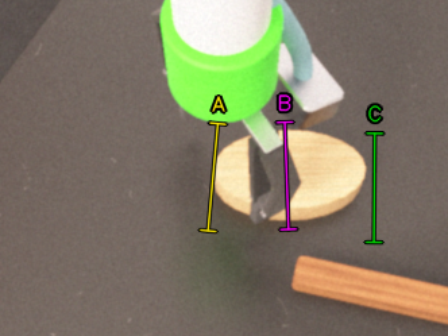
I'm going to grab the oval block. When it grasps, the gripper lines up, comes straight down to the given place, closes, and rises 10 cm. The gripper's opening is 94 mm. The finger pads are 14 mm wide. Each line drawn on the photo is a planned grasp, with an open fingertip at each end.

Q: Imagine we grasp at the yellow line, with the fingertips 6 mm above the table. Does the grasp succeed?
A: No
